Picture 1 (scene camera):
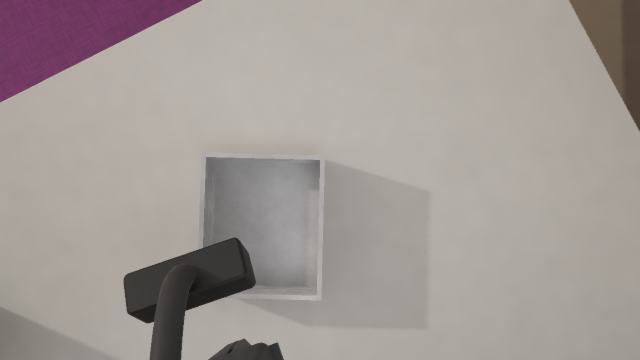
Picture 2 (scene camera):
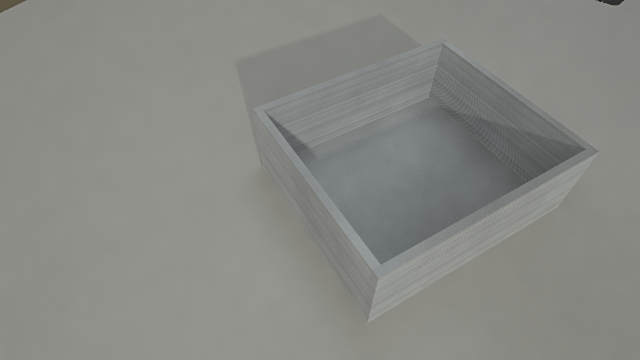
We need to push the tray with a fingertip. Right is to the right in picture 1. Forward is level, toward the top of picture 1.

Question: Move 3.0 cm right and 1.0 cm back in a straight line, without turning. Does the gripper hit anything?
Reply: No
